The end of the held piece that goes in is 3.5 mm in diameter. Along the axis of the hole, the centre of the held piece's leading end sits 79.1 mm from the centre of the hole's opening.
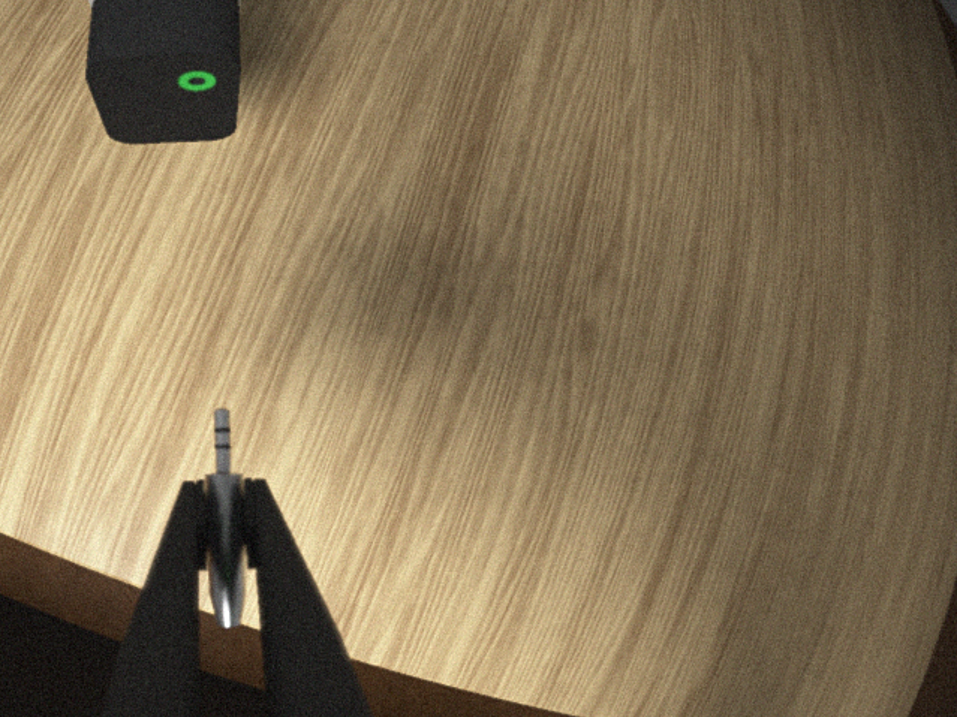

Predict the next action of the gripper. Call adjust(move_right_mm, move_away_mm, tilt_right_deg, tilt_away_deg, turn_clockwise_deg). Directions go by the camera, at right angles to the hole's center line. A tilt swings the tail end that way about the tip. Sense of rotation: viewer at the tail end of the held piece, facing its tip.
adjust(-4.4, 0.7, 0, 3, 0)
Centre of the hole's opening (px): [197, 81]
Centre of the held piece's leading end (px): [221, 408]
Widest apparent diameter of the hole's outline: 18 px
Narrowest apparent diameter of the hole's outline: 9 px
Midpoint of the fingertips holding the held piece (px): [224, 501]
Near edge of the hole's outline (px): [196, 76]
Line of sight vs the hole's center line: 58°
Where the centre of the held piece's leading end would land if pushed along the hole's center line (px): [215, 79]
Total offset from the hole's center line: 4 mm
